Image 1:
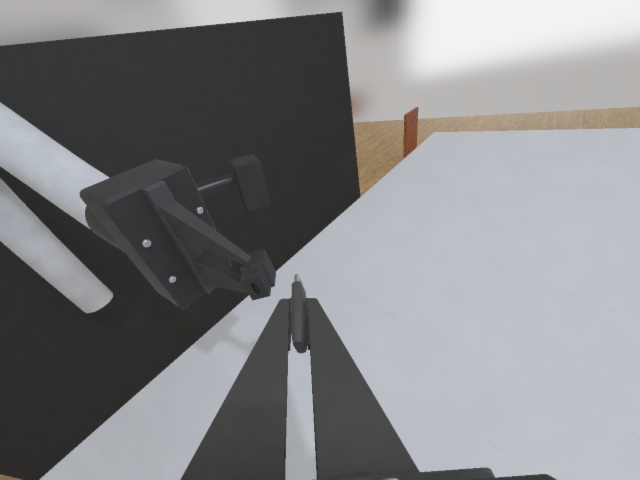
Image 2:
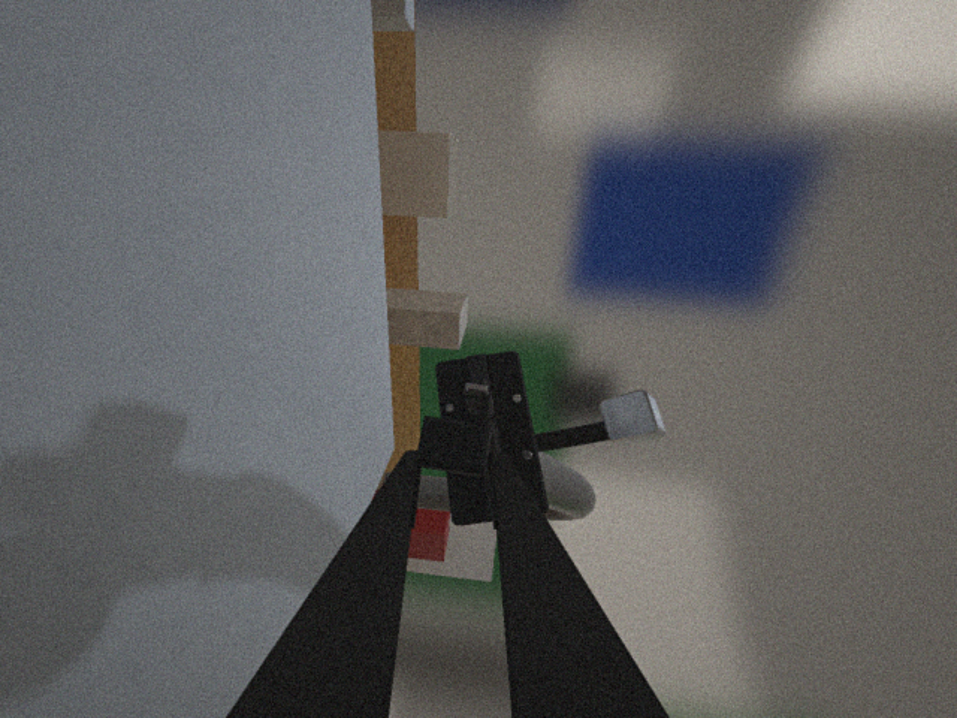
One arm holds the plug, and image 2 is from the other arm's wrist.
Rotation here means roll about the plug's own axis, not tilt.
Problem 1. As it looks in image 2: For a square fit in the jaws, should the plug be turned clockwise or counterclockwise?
Counterclockwise
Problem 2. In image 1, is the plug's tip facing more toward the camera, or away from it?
Away
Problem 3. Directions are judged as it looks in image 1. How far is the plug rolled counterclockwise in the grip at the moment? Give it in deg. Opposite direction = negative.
+19
